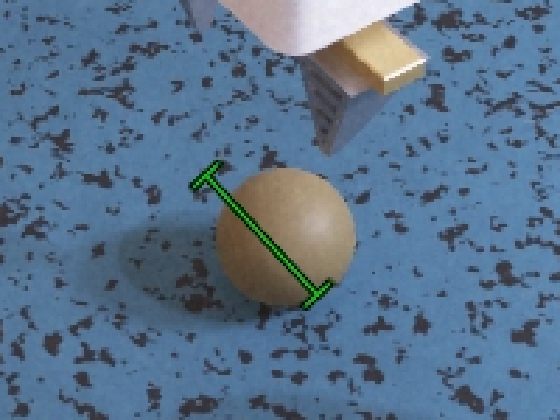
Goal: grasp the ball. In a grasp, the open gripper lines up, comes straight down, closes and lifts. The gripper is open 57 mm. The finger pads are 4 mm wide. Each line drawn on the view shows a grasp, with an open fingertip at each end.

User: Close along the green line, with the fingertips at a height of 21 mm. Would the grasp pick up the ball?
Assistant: Yes
